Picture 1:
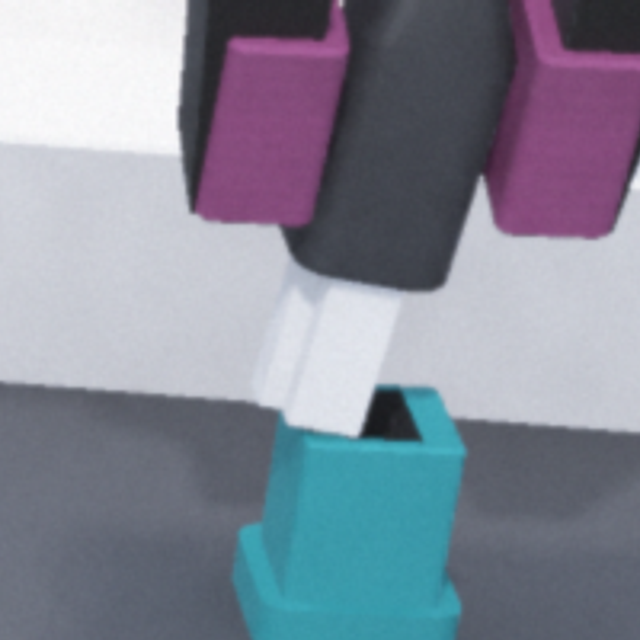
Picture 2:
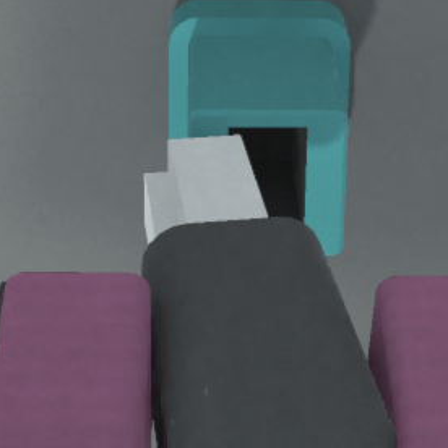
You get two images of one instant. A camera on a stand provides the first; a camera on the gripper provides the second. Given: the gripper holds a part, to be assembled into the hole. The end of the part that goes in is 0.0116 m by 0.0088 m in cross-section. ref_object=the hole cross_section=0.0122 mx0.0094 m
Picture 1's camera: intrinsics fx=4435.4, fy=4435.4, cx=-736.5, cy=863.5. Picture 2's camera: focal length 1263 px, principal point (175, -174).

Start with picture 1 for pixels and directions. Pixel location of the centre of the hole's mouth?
(373, 413)
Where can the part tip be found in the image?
(312, 406)
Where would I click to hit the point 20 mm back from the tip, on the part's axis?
(374, 206)
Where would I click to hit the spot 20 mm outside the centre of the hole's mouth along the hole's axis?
(407, 210)
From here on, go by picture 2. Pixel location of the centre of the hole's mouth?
(266, 186)
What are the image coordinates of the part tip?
(203, 192)
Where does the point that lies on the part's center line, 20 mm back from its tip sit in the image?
(241, 334)
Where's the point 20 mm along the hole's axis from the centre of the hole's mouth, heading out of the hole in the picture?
(280, 327)
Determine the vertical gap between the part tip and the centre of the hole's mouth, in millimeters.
0.6
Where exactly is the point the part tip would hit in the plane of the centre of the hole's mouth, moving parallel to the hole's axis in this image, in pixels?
(203, 188)
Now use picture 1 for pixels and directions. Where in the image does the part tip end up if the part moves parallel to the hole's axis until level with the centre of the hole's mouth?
(311, 412)
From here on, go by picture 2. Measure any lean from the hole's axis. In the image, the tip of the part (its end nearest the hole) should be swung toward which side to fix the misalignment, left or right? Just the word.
right
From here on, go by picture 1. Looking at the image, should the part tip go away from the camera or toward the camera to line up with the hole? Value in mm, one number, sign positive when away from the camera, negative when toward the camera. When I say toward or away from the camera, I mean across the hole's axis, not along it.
1.6
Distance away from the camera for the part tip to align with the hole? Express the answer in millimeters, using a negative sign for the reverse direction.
1.6
